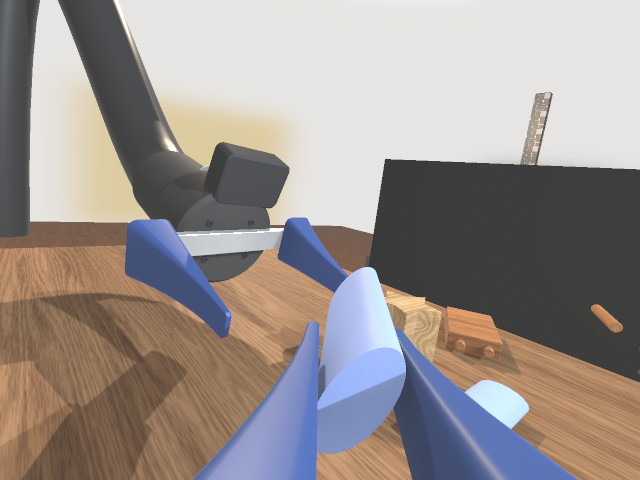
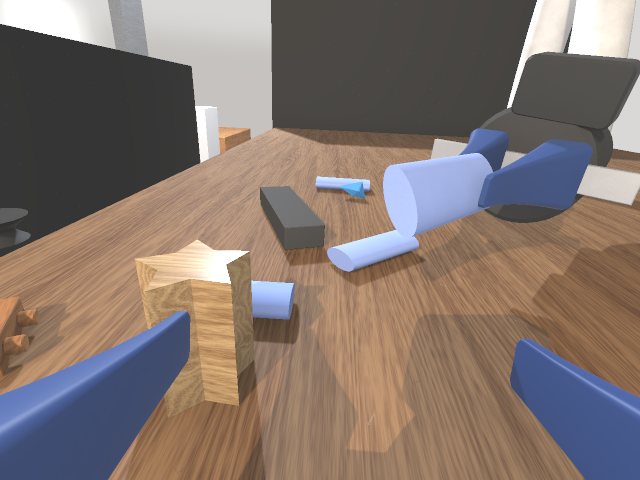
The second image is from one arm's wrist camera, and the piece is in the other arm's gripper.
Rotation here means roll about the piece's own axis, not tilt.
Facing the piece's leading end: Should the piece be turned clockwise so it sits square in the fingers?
Yes
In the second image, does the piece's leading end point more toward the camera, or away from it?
Toward
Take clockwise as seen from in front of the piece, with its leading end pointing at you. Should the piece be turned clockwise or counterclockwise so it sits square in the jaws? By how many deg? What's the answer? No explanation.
Clockwise, 29°
